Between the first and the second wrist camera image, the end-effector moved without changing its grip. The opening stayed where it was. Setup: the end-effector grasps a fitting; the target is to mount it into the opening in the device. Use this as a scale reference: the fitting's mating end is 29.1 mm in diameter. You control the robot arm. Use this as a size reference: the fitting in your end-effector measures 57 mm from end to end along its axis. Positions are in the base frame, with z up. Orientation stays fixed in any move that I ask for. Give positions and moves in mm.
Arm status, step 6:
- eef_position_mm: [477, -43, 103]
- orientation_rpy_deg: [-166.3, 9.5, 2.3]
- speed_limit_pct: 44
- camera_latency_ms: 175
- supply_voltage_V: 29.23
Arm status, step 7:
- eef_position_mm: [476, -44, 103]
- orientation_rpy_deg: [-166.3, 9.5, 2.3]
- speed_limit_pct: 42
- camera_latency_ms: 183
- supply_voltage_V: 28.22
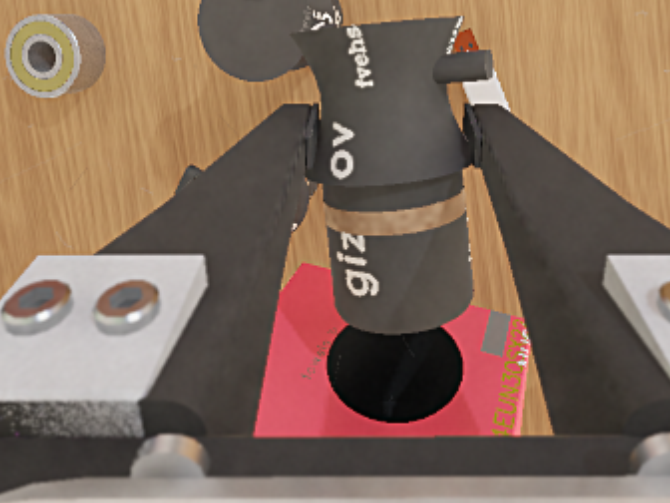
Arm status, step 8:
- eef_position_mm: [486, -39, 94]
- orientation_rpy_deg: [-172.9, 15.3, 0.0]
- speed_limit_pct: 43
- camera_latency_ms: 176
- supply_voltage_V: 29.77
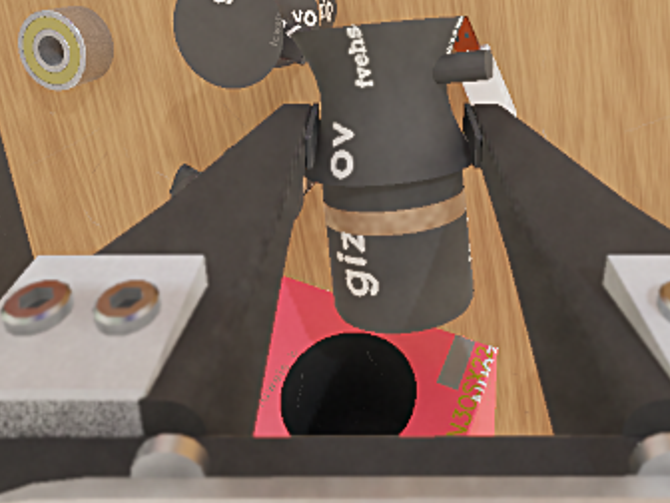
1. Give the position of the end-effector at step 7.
[476, -44, 103]
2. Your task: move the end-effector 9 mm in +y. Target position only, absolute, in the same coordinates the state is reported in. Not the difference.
[486, -30, 94]
